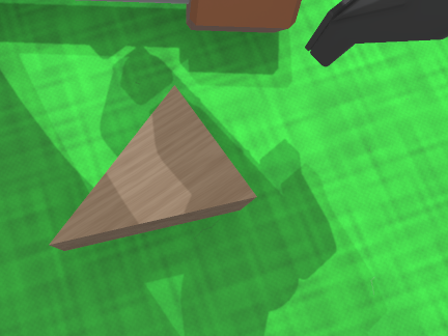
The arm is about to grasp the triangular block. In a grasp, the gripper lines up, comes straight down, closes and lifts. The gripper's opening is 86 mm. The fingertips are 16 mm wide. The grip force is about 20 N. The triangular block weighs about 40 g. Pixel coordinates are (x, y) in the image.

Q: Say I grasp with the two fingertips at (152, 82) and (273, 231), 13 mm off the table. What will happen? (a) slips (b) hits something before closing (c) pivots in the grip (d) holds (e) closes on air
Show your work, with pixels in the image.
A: Way in: clear.
The fingers overlap it by 17 mm from their tips.
Width at the pads: 56 mm
Once gripped, the pads press on it head-on.
Weight: about 40 g
Center of mass: (160, 182), 24 mm horizontally from the middle of where it's gripped
The pads can hold that.
Answer: d
